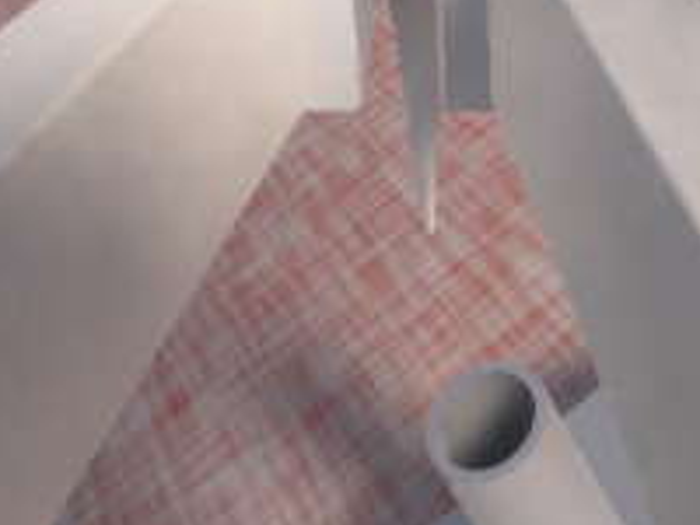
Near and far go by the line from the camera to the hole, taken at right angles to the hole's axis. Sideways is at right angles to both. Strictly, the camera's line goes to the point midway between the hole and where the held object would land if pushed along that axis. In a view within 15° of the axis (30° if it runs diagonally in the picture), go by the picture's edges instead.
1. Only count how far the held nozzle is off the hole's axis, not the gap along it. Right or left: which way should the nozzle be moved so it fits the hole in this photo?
left

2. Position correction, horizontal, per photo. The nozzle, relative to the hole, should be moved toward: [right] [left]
Left

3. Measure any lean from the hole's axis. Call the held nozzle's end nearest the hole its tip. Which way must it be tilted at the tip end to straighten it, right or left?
right
